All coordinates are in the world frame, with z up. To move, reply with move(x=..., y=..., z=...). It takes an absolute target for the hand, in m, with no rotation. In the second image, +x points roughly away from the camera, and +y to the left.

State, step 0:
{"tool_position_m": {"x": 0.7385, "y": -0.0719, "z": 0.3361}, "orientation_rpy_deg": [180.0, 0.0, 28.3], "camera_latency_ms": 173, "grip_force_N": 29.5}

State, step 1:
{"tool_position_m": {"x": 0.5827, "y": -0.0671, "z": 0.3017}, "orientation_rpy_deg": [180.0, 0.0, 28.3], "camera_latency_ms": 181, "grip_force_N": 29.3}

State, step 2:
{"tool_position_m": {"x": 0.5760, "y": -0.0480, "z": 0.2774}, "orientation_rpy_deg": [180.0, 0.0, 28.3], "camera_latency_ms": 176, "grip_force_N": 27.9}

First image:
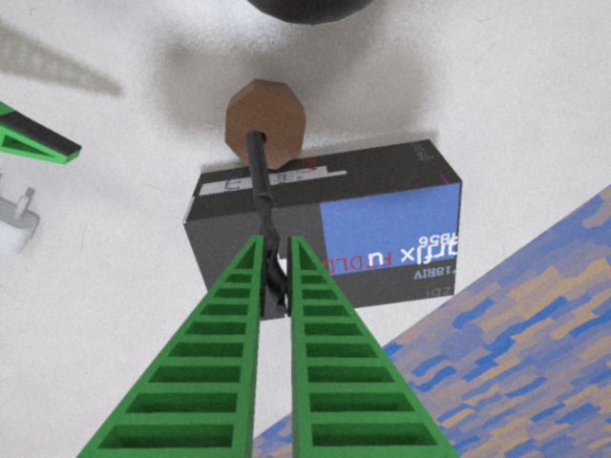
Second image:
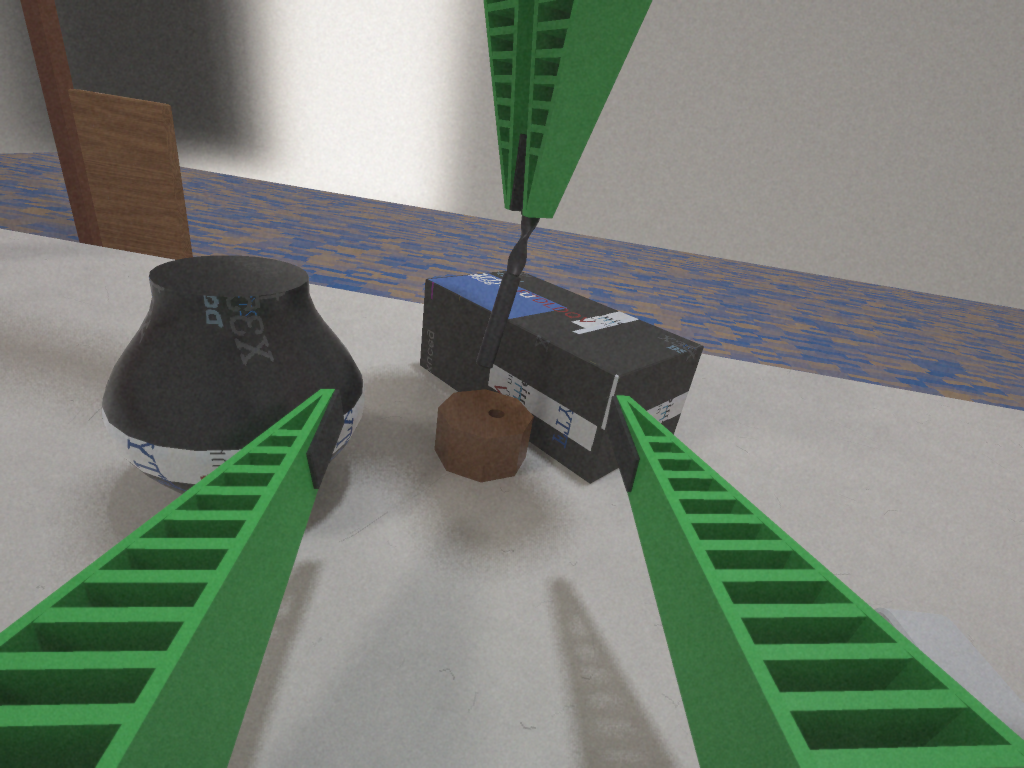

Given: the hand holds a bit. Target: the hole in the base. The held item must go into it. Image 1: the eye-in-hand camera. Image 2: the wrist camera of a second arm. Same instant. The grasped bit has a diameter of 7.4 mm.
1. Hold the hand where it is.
move(x=0.5760, y=-0.0480, z=0.2774)

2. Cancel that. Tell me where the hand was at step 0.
{"x": 0.7385, "y": -0.0719, "z": 0.3361}

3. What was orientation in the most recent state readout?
[180.0, 0.0, 28.3]

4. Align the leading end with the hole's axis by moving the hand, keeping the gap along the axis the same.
move(x=0.5827, y=-0.0570, z=0.2774)
